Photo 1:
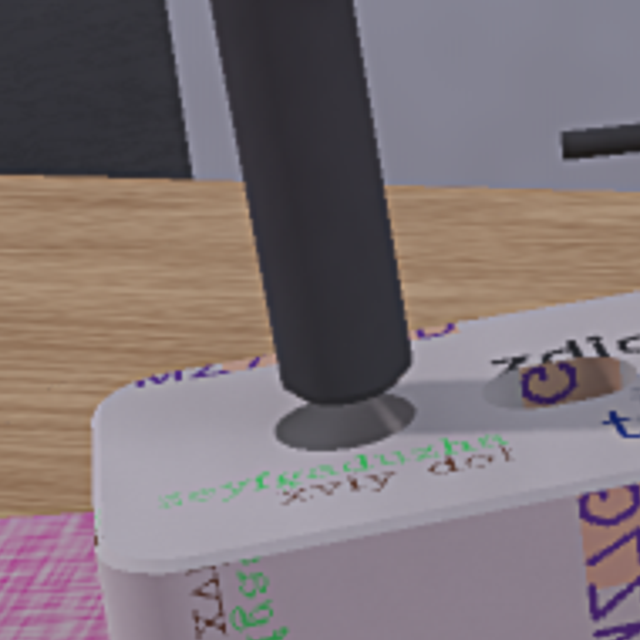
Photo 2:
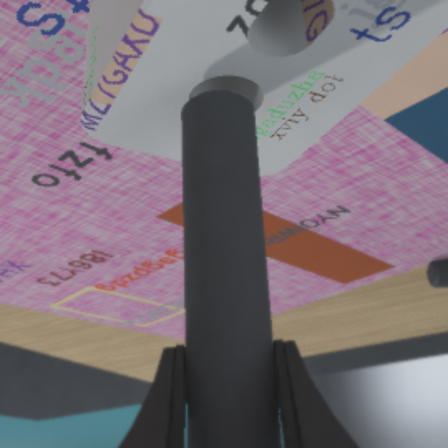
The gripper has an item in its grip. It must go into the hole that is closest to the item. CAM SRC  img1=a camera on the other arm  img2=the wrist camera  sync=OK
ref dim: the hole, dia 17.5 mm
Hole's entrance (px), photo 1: (345, 421)
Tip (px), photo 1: (349, 383)
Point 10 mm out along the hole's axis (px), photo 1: (335, 347)
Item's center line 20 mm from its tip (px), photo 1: (323, 236)
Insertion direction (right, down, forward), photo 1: [0.07, 0.96, 0.29]
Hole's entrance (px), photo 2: (226, 99)
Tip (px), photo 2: (217, 105)
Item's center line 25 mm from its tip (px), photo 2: (222, 206)
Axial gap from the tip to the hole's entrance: 4 mm
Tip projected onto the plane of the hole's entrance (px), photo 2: (217, 92)
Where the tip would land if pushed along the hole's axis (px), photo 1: (353, 409)
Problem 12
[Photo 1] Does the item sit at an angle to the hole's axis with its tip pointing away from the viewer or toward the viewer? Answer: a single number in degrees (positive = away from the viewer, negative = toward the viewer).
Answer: 1
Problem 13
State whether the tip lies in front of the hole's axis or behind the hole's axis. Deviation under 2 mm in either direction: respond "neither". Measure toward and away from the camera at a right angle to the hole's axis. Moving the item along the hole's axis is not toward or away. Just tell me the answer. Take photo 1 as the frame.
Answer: Behind
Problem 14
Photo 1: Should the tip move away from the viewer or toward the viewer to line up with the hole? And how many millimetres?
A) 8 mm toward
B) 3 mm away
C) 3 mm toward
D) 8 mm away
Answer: C
